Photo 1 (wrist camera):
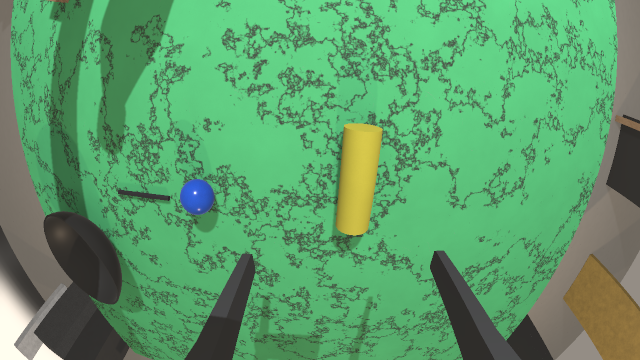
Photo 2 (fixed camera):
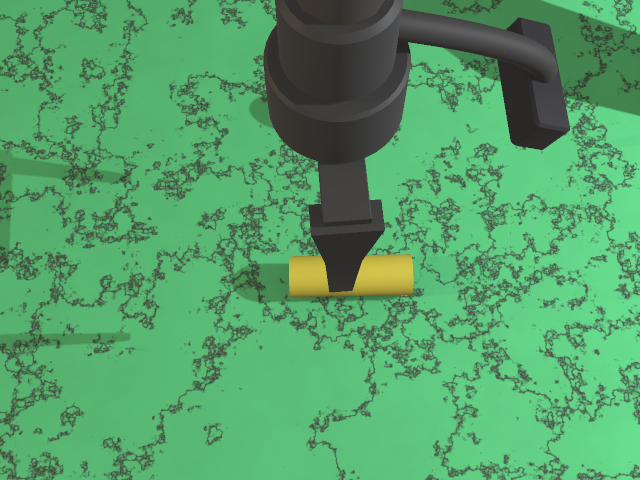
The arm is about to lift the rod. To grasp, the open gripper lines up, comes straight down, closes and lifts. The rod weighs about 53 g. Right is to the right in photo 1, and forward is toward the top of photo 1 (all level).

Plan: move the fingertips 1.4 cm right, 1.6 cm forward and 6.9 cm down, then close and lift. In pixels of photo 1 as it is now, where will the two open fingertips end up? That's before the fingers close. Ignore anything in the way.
(291, 184) and (422, 183)

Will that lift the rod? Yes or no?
No
